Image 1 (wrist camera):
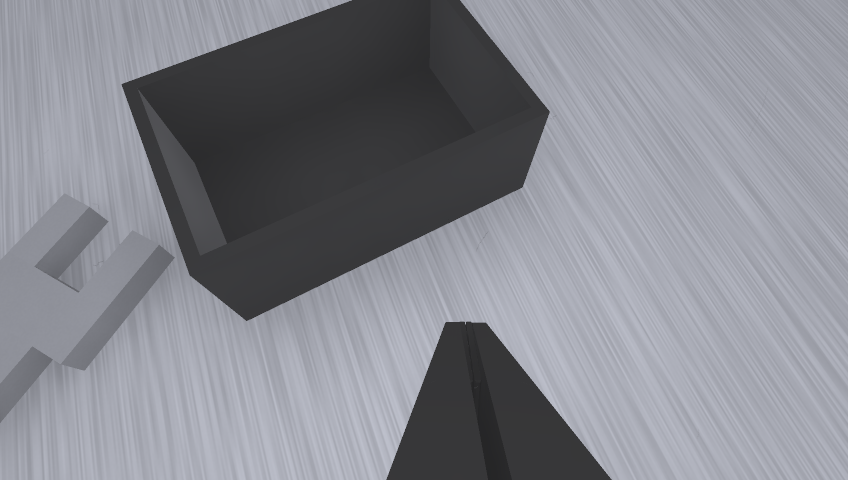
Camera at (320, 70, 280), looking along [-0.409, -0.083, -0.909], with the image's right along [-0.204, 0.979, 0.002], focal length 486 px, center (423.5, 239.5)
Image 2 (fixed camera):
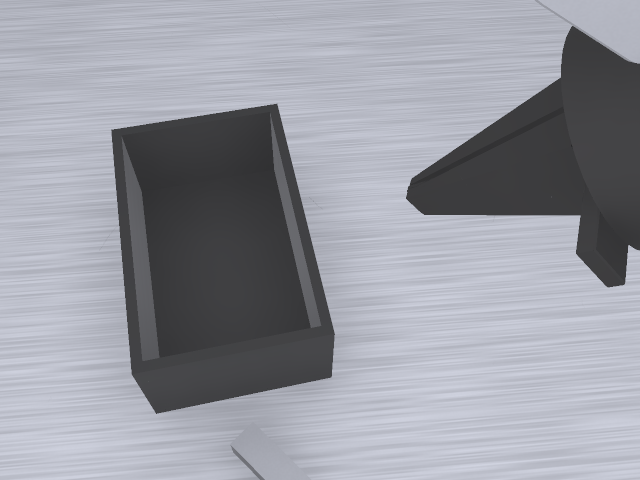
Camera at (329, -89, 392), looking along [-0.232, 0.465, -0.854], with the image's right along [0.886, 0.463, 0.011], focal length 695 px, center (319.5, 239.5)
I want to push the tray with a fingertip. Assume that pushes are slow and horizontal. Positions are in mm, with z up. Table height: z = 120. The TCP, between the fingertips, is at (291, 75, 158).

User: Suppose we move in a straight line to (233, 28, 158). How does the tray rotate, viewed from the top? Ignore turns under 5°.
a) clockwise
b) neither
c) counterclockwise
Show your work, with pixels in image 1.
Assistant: The push goes from (464, 341) to (346, 129).
In image 1, it goes mostly up.
The center of mass is at (345, 149). Projected to the push's height, it's at (335, 110).
The push's line passes through the center of mass.
Pushing up, through the center of mass, slides it with almost no turn.
Answer: b
